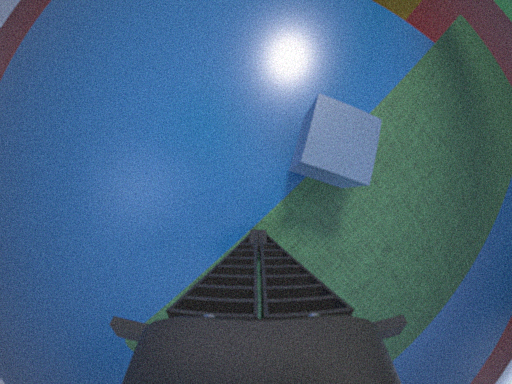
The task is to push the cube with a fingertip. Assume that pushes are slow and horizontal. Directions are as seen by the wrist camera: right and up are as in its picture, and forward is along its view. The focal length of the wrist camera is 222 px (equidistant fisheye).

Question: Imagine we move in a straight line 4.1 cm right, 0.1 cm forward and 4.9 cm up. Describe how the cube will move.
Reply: It slides along with almost no turn.

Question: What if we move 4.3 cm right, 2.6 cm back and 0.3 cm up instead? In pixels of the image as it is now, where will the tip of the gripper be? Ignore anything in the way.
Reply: [330, 238]
